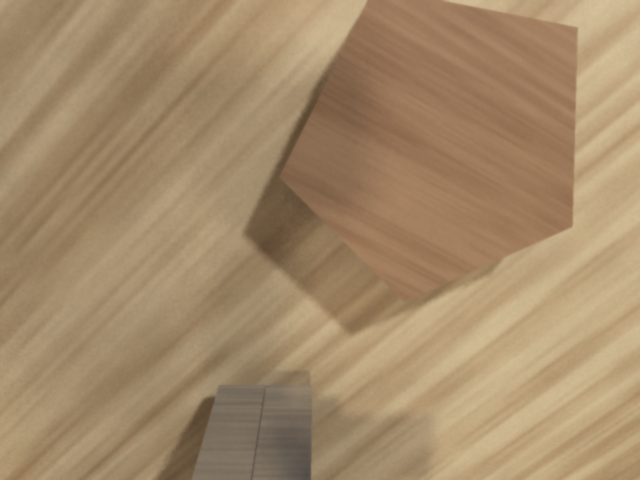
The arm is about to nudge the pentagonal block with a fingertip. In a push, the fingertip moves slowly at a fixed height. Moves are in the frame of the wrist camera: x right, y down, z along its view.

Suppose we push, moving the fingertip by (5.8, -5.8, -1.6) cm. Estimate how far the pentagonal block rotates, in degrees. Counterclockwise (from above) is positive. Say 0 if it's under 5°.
40

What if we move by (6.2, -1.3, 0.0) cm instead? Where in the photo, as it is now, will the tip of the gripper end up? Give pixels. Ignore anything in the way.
(471, 366)

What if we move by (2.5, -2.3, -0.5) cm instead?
(349, 335)
